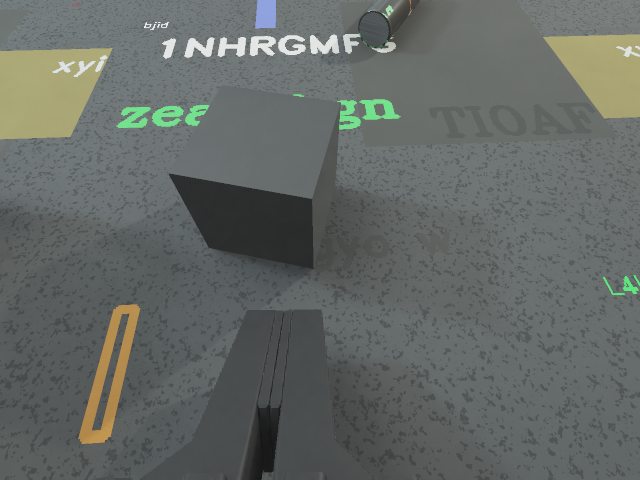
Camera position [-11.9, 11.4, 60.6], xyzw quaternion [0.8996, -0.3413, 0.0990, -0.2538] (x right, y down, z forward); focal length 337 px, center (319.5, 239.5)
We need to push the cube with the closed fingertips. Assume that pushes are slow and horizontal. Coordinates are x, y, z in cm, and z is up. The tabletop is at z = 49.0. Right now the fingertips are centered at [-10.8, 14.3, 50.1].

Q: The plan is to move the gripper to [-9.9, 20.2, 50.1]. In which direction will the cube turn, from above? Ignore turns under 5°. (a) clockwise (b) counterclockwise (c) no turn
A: a
